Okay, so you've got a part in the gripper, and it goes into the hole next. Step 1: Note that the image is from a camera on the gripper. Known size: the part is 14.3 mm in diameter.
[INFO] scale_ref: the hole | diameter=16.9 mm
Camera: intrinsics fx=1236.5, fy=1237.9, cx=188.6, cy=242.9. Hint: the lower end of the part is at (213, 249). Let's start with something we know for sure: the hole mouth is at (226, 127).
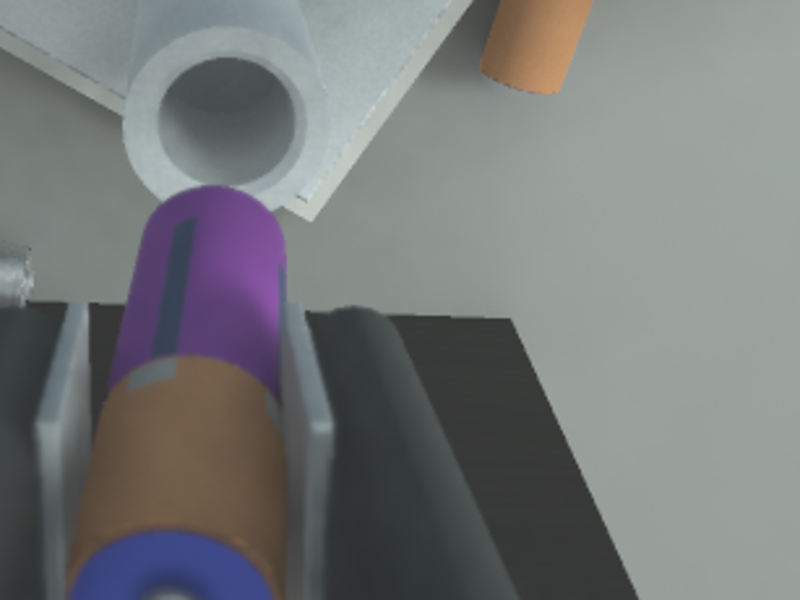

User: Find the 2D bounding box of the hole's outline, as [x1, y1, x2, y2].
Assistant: [157, 61, 296, 190]

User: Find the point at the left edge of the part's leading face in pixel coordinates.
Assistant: (141, 251)

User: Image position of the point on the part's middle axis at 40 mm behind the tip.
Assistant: (183, 510)

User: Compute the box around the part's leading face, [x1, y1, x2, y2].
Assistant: [141, 183, 285, 312]

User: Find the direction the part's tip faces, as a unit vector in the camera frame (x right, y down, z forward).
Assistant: [0.07, -0.45, 0.89]

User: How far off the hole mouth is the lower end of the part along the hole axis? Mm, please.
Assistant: 32 mm

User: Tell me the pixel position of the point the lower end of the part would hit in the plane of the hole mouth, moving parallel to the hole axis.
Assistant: (208, 129)

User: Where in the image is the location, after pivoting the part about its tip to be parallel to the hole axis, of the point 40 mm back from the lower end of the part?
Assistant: (223, 513)

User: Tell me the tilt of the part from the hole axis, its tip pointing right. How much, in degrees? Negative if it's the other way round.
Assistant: +4

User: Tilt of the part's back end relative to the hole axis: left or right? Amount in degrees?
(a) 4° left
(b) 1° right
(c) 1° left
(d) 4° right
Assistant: a
